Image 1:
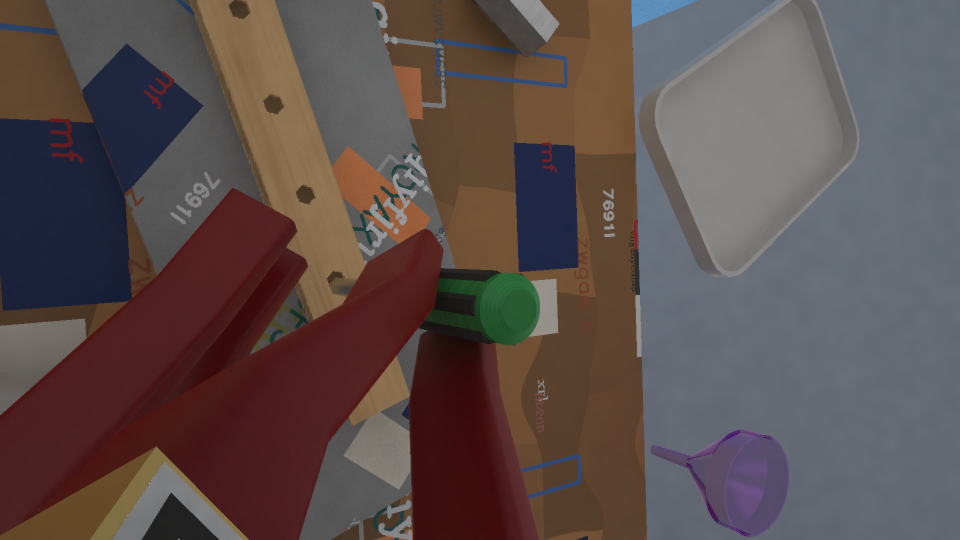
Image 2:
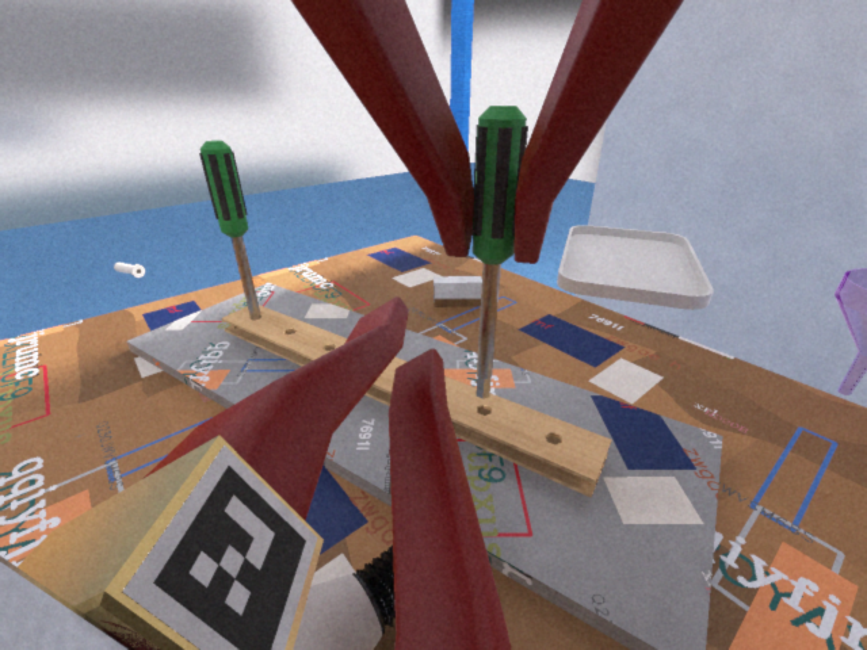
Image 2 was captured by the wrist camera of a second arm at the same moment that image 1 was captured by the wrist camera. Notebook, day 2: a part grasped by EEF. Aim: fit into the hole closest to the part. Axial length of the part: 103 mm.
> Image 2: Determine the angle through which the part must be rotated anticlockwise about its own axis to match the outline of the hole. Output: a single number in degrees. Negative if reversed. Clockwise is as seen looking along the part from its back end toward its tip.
4
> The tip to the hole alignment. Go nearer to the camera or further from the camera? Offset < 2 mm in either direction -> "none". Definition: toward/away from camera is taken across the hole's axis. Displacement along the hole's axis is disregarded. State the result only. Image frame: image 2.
Further
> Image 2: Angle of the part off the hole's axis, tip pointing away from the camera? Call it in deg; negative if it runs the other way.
0
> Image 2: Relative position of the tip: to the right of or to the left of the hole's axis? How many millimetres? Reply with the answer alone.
Left, 1.0 mm
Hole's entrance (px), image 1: x=336, y=280
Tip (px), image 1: x=337, y=286
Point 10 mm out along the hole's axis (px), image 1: x=346, y=281
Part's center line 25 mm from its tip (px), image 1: x=366, y=290
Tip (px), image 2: x=482, y=394
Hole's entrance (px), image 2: x=484, y=410
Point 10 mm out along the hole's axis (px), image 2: x=485, y=391
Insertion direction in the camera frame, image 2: [0.00, 0.87, 0.49]
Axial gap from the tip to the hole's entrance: 10.7 mm
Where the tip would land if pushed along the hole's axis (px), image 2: x=481, y=415
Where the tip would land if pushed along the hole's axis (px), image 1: x=327, y=285
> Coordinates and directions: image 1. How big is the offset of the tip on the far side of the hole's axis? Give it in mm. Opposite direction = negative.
-2.8
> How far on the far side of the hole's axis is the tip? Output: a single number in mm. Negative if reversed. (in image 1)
-2.8
